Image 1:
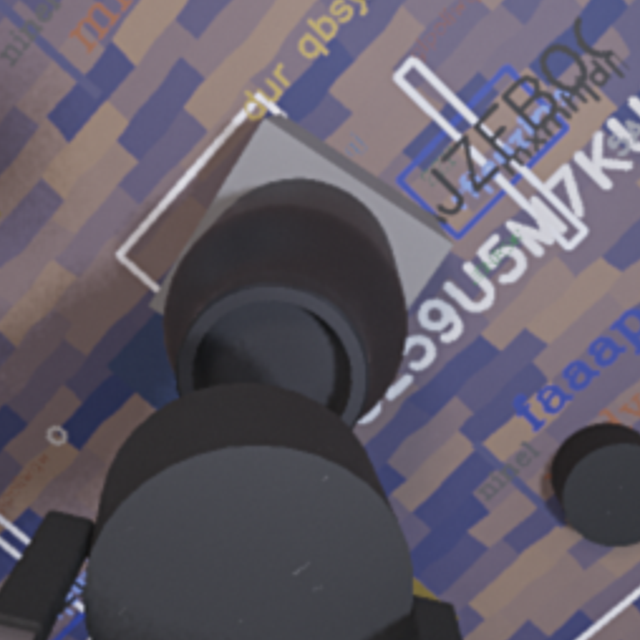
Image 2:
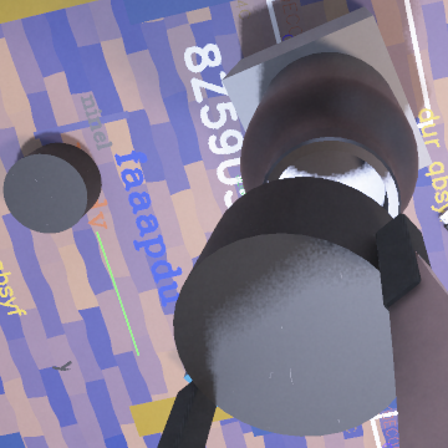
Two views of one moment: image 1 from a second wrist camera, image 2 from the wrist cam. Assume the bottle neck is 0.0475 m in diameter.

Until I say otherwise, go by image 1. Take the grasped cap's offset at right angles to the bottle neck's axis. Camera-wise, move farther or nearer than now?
Nearer

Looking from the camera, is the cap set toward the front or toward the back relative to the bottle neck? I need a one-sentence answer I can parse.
It is set toward the back.

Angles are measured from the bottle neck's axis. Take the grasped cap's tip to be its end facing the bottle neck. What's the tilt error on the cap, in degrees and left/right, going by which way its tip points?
9° left

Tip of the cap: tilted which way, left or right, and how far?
9° to the left
